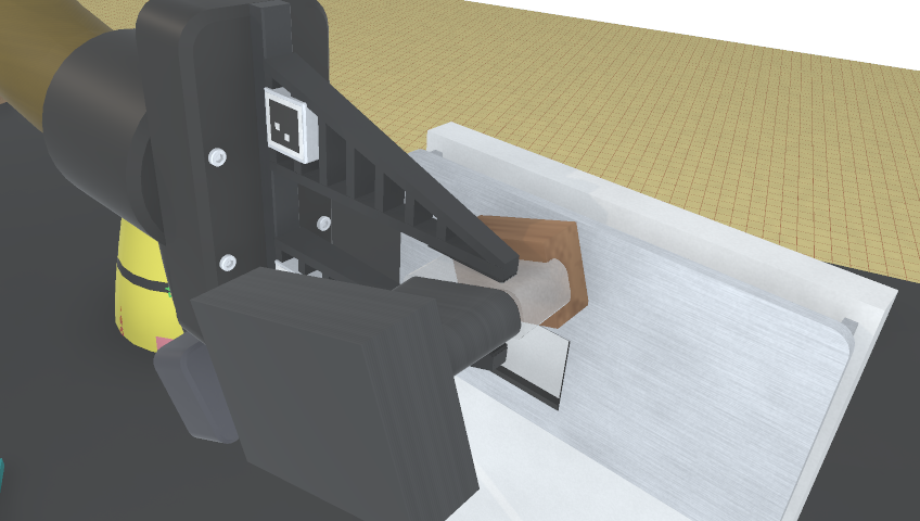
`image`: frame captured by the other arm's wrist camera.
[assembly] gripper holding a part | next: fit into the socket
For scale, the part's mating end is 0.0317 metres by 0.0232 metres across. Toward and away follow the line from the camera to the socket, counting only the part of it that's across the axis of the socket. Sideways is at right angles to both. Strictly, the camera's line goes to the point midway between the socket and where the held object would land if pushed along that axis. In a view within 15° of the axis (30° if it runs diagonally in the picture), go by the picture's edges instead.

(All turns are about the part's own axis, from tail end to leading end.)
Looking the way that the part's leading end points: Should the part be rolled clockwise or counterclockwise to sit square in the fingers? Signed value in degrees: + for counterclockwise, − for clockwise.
-18
